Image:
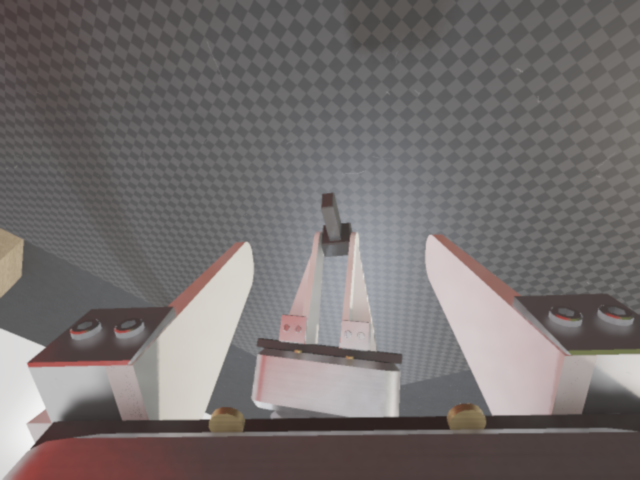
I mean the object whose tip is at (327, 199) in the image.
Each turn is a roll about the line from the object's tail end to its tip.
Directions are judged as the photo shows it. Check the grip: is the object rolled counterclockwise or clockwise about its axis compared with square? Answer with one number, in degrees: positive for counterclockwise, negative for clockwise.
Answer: +8
